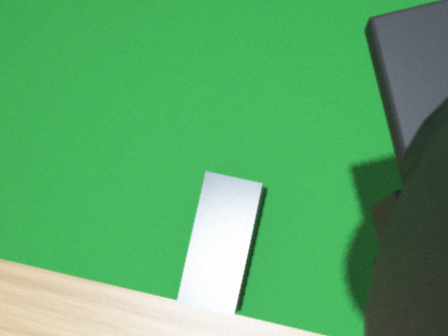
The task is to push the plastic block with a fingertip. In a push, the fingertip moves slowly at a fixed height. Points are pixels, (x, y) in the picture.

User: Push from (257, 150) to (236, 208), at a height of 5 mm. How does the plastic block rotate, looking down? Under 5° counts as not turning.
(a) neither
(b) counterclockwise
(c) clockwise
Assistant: a
